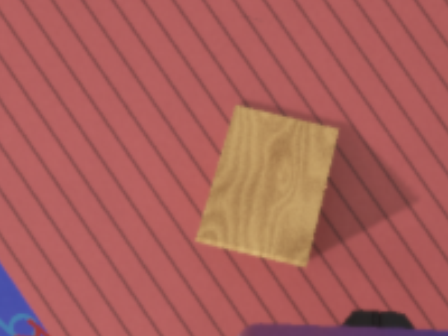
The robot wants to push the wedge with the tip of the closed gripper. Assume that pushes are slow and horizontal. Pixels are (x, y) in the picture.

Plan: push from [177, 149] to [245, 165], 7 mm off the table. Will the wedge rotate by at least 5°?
Yes.
